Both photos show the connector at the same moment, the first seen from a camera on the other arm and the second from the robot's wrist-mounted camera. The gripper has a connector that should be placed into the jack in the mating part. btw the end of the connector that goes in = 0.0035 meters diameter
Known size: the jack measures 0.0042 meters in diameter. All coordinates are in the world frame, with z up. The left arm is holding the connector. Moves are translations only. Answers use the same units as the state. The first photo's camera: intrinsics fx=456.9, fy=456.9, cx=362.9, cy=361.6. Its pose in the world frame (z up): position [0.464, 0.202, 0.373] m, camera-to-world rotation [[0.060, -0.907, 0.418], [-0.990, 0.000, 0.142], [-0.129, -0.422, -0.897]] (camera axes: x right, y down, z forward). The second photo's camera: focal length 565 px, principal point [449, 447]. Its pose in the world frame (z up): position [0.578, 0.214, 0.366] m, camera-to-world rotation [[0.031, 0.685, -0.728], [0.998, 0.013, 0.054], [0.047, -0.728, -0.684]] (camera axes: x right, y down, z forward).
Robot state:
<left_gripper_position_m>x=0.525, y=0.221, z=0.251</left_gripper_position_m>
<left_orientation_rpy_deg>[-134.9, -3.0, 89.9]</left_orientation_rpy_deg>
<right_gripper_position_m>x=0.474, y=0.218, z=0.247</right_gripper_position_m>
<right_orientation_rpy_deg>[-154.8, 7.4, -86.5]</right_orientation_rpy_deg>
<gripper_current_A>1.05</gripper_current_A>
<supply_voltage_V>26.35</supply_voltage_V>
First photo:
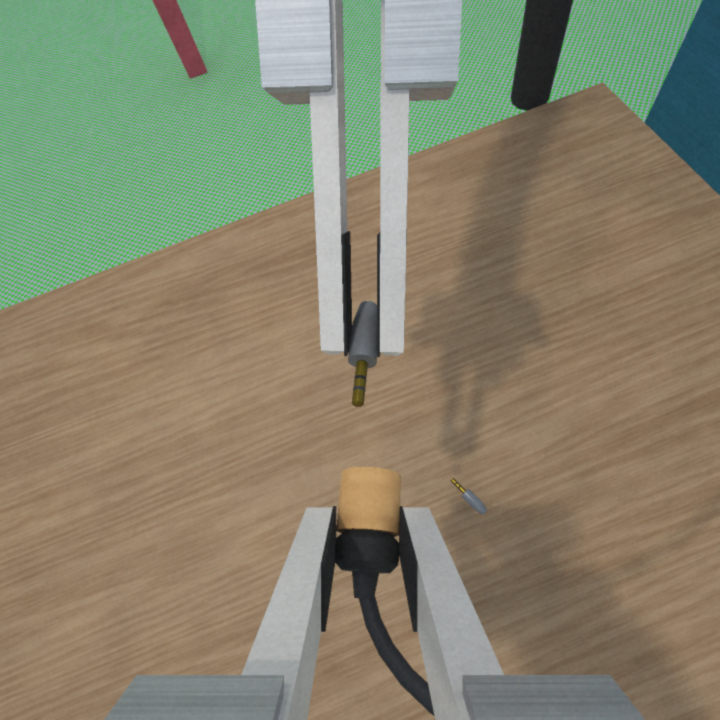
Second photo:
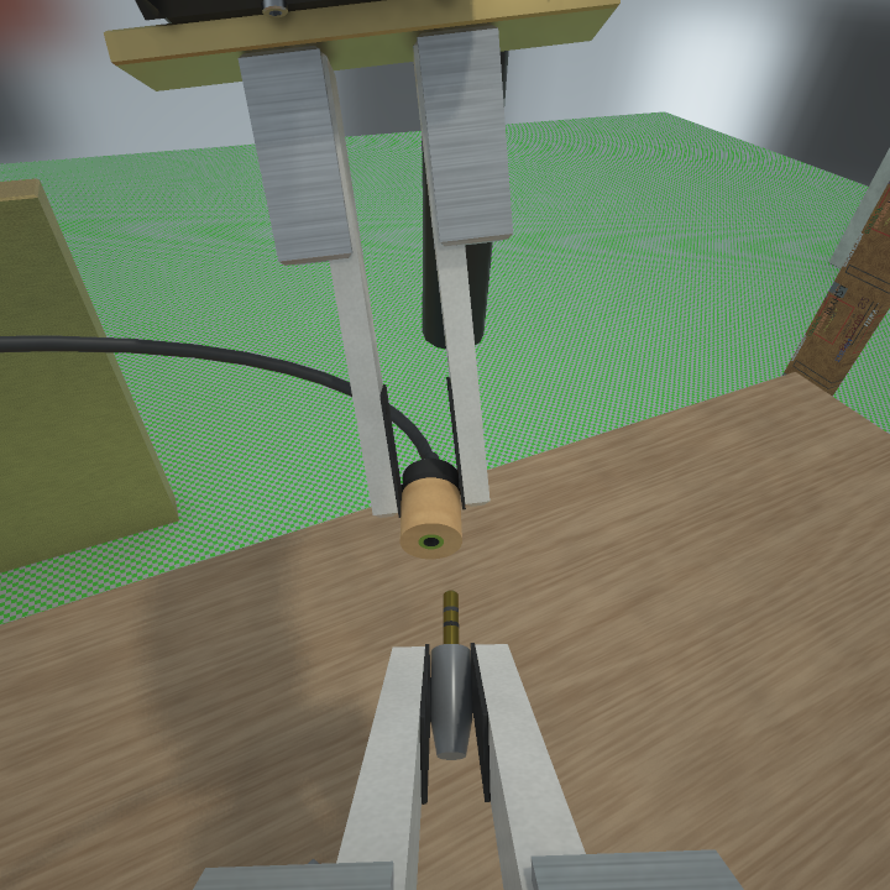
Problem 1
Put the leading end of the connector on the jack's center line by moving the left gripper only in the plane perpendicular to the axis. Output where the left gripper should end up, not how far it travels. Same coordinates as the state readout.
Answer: x=0.525, y=0.217, z=0.245
